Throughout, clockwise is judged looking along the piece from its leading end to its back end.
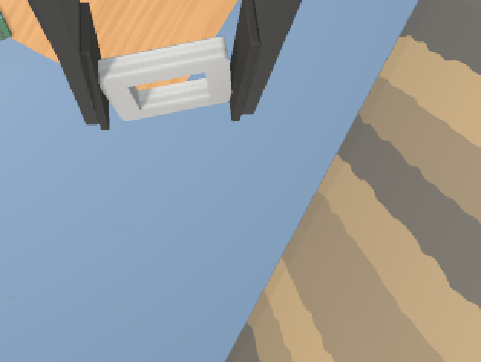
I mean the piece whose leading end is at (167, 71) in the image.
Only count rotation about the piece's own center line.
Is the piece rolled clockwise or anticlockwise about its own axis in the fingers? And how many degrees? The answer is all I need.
8 deg clockwise
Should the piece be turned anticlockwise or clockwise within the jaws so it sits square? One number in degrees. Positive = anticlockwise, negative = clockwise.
+8
